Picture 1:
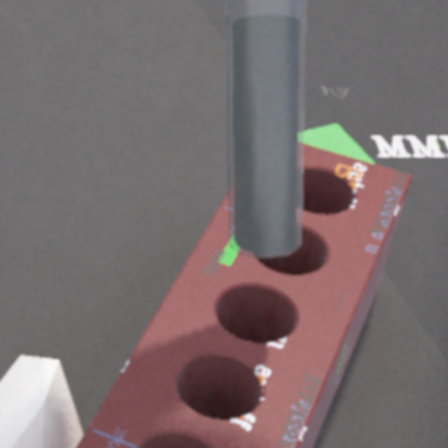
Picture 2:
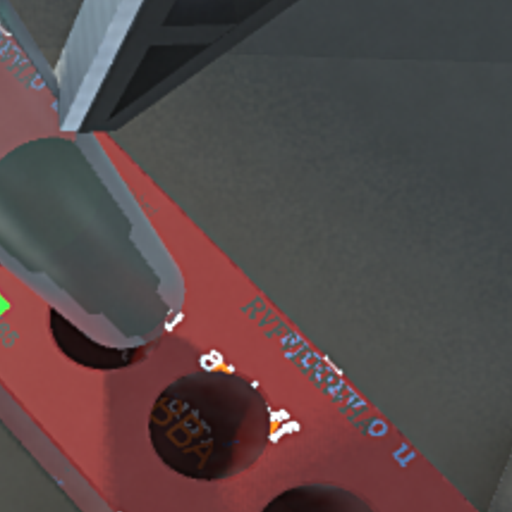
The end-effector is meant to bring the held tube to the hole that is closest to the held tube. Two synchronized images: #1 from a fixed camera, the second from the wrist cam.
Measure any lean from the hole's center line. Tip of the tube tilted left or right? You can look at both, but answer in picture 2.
Right
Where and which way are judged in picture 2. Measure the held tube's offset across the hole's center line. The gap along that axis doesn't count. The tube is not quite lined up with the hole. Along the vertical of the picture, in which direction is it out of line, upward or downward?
Downward
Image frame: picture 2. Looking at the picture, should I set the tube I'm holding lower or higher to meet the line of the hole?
higher
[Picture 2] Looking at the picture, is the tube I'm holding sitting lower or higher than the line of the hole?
lower
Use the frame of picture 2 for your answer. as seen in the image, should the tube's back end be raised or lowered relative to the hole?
it should be lowered.
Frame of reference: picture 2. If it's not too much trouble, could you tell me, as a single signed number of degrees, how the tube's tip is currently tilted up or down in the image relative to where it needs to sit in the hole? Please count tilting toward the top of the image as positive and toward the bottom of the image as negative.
-2°
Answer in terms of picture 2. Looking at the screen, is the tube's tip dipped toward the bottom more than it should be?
Yes
